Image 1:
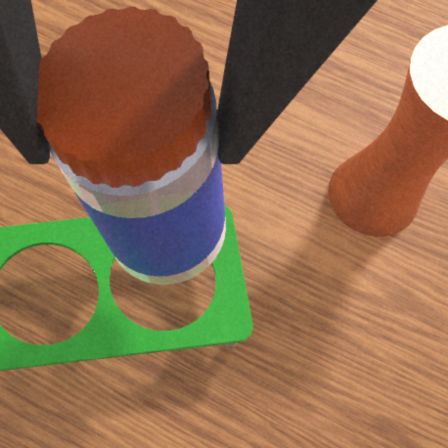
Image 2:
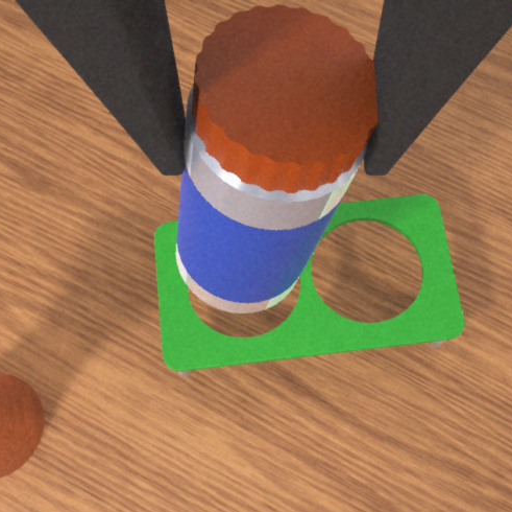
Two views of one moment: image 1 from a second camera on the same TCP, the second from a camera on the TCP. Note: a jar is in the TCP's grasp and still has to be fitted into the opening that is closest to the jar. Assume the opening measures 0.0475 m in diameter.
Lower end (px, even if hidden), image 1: (166, 229)
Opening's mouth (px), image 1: (162, 278)
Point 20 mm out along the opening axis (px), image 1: (164, 263)
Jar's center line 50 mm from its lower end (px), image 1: (146, 169)
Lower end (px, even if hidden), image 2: (239, 255)
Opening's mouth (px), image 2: (243, 283)
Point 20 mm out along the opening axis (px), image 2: (241, 265)
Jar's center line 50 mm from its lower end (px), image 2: (260, 183)
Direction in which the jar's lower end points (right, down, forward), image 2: [-0.17, 0.33, 0.93]
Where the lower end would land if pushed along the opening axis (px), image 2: (244, 294)
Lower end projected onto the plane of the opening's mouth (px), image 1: (161, 267)
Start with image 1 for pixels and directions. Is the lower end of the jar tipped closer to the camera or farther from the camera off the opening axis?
Farther
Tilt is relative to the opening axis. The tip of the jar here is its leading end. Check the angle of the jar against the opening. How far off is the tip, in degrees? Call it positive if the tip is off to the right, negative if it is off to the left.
+9.5°
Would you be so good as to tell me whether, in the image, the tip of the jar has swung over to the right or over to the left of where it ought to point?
It has swung 9.5° over to the right.
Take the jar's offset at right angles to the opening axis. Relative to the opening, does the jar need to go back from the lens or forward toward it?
Forward toward the lens, 5.2 mm.
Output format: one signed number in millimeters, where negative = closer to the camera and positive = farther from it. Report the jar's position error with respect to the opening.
5.2
